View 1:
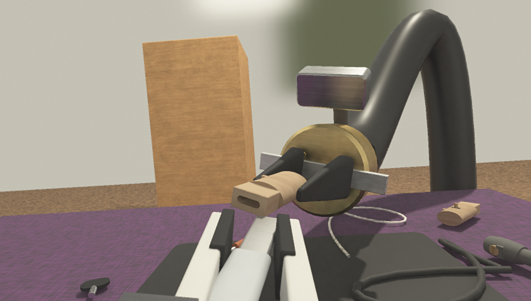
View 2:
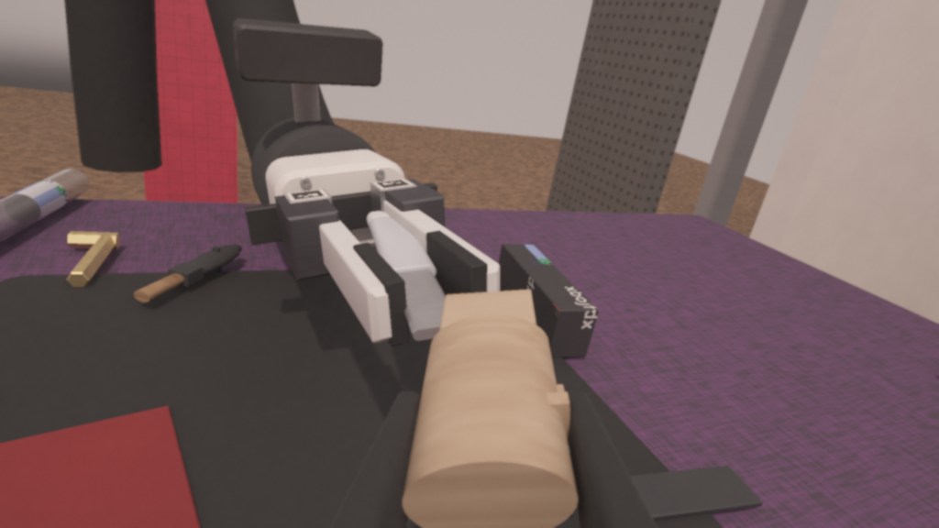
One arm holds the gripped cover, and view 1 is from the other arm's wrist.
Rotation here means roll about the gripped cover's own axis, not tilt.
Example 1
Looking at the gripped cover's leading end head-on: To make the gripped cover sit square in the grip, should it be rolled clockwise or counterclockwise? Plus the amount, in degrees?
4° counterclockwise

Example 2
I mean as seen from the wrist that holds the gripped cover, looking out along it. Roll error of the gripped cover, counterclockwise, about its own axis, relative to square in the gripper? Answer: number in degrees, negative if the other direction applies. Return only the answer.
4

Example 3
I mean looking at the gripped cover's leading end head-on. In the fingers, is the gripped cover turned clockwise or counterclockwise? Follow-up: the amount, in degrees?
4° clockwise

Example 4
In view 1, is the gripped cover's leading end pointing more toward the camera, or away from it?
toward

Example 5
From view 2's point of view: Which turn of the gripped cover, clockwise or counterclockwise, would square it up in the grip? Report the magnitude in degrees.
4° clockwise
